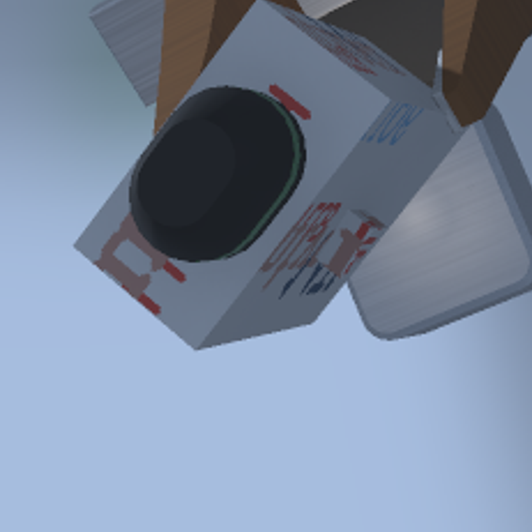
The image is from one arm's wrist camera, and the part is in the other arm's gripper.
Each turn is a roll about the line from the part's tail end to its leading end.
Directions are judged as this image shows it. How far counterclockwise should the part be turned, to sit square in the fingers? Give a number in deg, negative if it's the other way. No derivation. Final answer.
-27

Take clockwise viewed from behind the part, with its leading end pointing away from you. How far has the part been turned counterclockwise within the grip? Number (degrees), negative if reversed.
-27

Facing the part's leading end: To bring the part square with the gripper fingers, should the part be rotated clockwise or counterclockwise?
clockwise

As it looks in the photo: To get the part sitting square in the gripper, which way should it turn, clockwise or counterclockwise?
clockwise
